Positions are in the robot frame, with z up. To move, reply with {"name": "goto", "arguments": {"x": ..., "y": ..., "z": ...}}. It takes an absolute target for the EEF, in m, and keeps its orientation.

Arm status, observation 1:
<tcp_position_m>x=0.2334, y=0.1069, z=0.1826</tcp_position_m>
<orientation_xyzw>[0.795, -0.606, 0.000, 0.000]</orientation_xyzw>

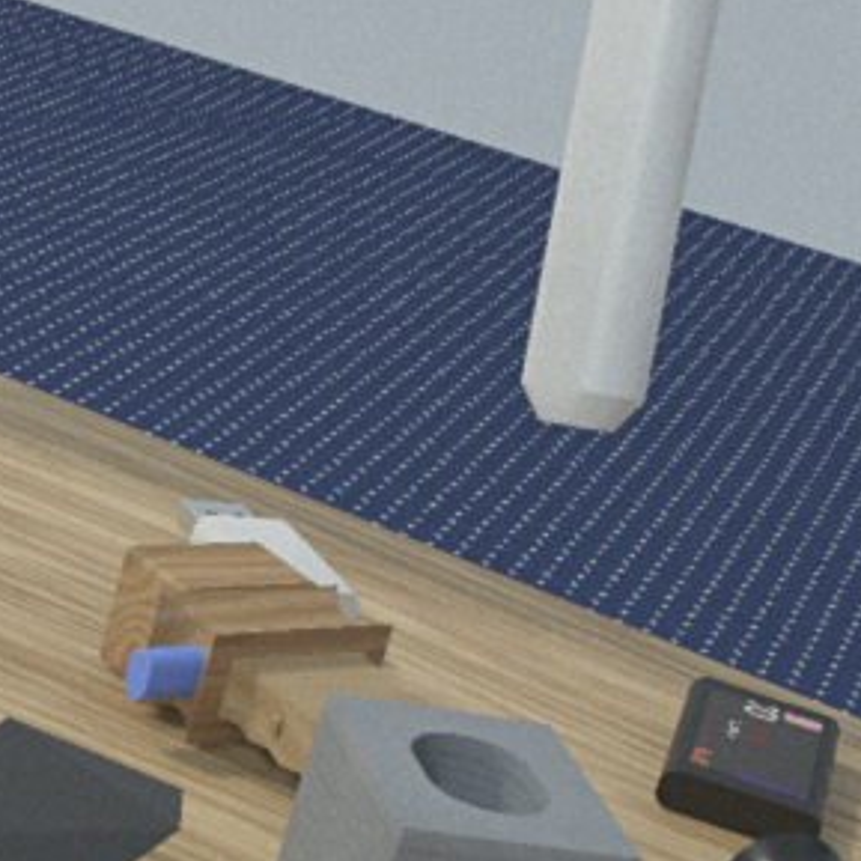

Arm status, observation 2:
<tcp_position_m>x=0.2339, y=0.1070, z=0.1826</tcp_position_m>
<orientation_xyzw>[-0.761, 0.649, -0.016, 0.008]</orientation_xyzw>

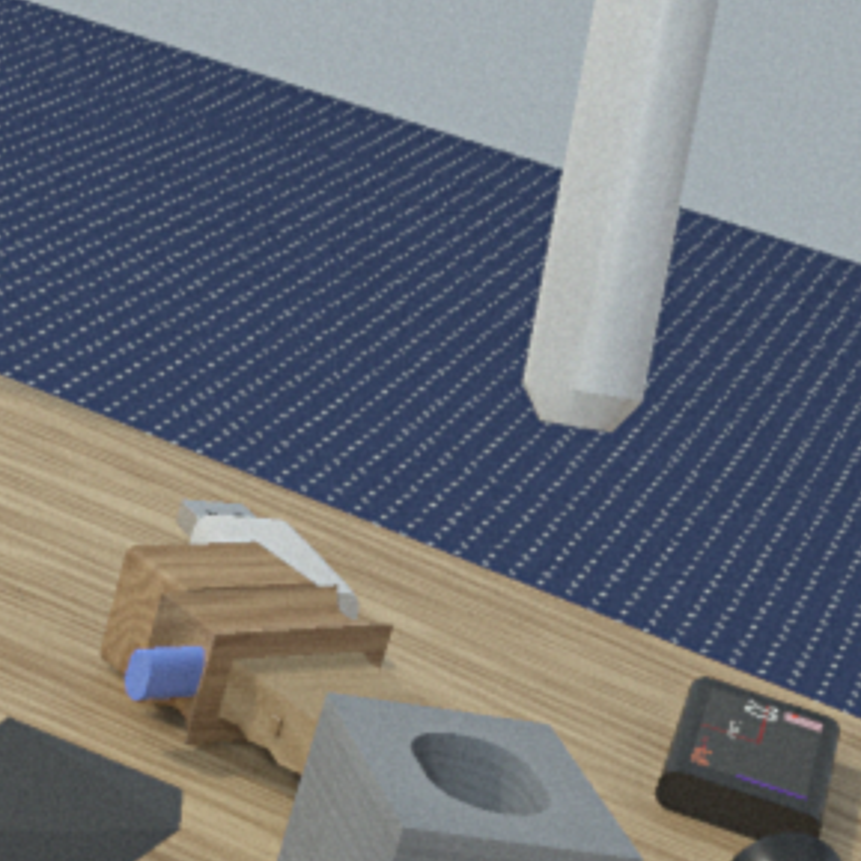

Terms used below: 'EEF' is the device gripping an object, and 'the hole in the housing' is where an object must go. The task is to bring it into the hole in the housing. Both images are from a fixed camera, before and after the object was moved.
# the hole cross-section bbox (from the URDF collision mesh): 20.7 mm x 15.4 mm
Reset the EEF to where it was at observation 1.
{"name": "goto", "arguments": {"x": 0.2334, "y": 0.1069, "z": 0.1826}}
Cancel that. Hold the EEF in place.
{"name": "goto", "arguments": {"x": 0.2339, "y": 0.1070, "z": 0.1826}}
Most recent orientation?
[-0.761, 0.649, -0.016, 0.008]
